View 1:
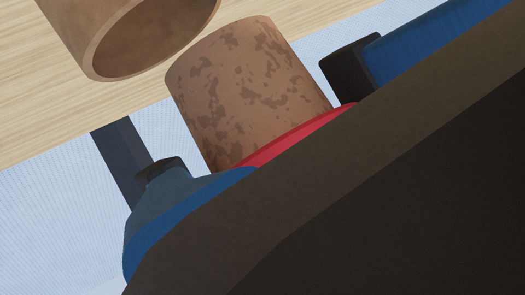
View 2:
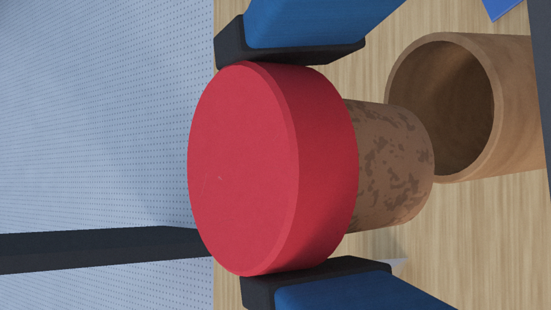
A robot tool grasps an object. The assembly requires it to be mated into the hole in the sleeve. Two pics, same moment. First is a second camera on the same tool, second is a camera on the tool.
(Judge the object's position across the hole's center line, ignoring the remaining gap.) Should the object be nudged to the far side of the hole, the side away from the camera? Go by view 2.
No
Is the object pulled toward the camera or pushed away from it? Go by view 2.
pushed
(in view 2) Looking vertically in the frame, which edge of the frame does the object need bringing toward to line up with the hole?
The top edge
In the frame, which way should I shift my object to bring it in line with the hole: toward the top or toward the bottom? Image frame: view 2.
top
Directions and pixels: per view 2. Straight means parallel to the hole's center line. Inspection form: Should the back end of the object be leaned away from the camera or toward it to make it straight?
The back end should be leaned 2.1° toward the camera.
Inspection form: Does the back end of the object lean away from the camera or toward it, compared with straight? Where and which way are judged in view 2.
The back end leans 2.1° away from the camera.
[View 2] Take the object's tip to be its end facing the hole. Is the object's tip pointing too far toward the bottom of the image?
Yes
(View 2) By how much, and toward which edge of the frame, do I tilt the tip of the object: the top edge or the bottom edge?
4.4° toward the top edge
